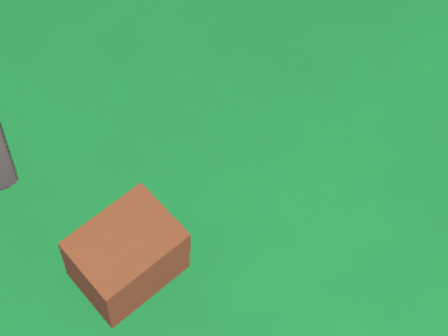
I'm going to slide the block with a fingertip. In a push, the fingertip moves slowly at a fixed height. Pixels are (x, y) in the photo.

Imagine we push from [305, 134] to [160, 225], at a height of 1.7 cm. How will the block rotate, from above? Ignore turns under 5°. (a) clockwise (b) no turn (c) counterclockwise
b
